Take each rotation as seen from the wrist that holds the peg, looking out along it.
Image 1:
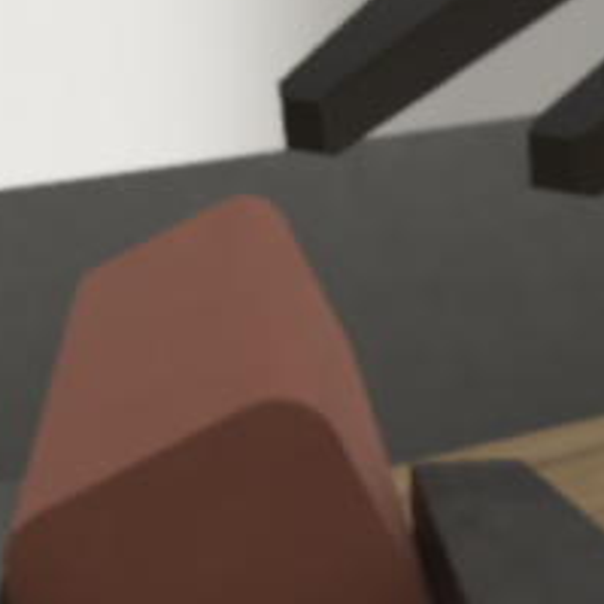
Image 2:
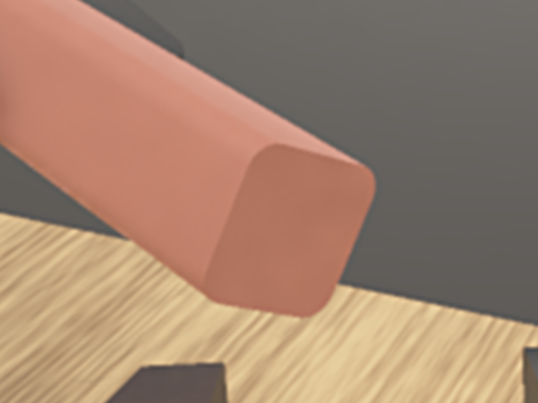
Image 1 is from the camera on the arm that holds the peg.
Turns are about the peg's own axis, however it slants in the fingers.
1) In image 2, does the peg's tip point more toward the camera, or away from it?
Toward

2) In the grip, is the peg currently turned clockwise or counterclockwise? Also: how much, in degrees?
Counterclockwise, 25°

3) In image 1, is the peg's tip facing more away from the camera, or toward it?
Away
